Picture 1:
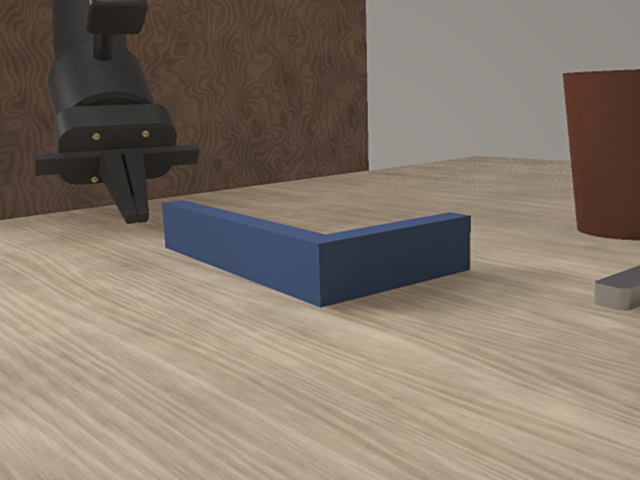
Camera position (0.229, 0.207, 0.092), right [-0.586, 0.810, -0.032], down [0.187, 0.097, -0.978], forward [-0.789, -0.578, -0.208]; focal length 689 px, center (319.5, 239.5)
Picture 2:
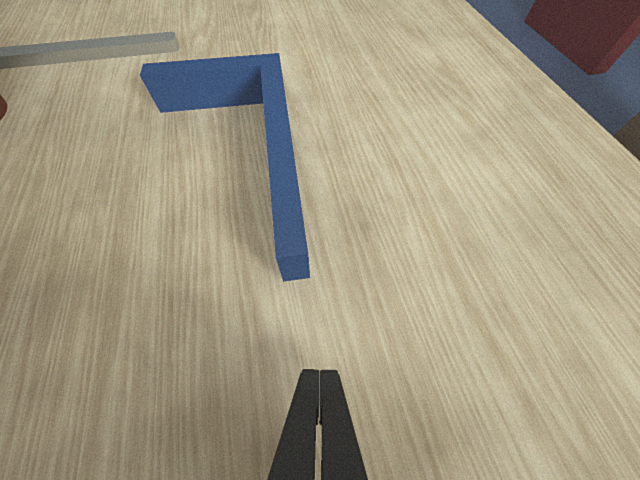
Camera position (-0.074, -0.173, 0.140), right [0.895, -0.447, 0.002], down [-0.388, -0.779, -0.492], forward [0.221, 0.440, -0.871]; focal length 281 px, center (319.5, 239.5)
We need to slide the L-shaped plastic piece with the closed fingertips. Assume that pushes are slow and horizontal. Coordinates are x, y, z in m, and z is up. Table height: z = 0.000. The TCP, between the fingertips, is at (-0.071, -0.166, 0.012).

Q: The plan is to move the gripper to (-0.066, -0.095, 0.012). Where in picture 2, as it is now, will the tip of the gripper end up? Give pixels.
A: (268, 238)

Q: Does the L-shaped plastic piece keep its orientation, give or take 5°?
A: Yes
